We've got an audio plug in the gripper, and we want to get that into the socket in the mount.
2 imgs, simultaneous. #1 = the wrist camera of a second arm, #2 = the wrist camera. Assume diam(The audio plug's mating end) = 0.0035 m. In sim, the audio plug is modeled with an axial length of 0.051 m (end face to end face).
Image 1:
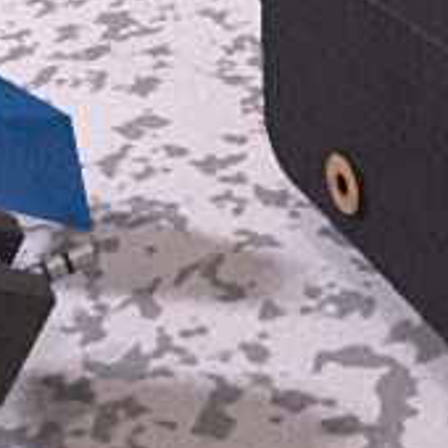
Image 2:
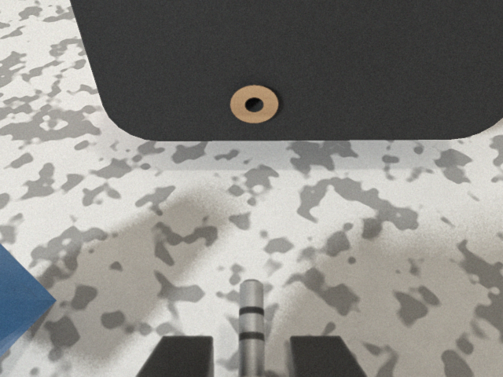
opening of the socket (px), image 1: (342, 184)
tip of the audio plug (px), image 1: (96, 251)
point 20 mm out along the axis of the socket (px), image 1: (227, 217)
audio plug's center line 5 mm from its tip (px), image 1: (65, 264)
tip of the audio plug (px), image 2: (251, 282)
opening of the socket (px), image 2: (254, 104)
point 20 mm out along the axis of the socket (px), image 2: (255, 177)
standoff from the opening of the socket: 0.041 m
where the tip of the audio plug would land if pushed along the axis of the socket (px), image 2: (249, 104)
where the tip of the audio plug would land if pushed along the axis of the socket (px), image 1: (339, 180)
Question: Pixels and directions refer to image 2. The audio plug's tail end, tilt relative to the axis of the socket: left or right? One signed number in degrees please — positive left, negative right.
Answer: +1
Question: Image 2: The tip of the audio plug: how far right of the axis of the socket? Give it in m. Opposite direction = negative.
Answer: -0.001
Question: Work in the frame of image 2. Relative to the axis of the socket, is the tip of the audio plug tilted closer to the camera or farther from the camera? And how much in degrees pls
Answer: closer, 8°
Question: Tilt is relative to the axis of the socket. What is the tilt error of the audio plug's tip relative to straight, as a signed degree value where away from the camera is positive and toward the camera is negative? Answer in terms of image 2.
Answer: -8°
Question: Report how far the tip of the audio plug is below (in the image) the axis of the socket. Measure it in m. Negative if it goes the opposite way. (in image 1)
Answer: -0.001
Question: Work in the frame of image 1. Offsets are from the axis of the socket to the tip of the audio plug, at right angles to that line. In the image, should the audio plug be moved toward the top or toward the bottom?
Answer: Bottom
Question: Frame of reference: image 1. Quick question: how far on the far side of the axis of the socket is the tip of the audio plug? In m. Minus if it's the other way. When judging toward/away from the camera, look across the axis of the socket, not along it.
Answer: +0.001
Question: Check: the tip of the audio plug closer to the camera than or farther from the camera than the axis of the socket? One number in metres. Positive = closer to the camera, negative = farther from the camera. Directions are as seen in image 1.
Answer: -0.001
